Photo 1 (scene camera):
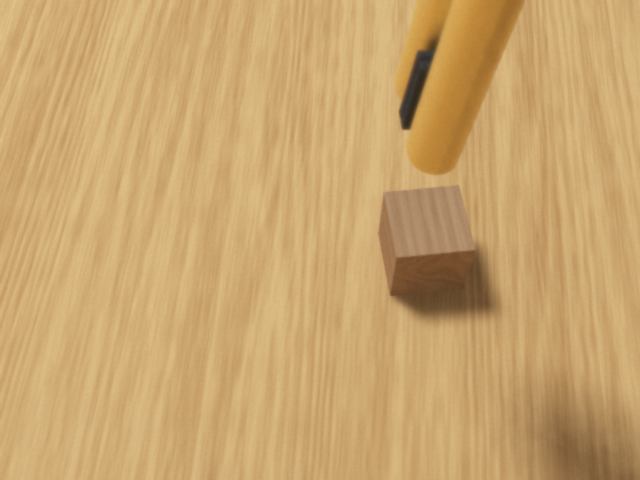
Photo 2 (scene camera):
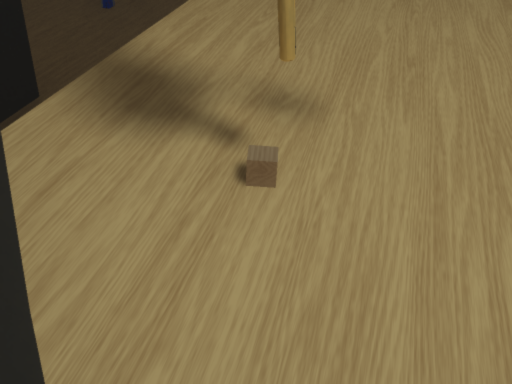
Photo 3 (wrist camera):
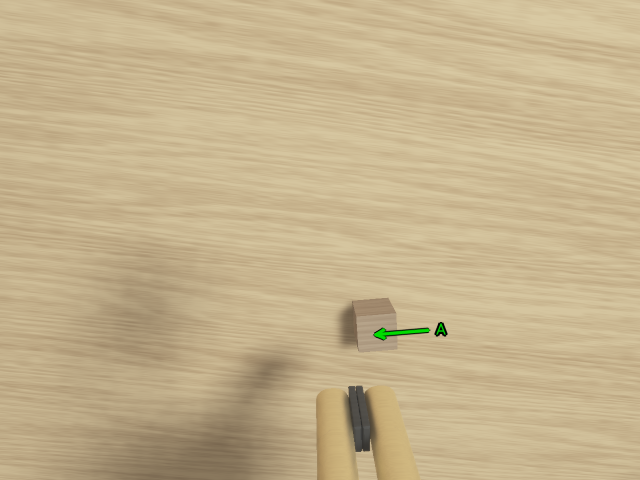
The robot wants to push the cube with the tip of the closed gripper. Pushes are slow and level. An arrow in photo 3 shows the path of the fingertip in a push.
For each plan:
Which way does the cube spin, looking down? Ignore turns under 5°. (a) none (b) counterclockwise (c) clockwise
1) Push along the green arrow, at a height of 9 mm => c
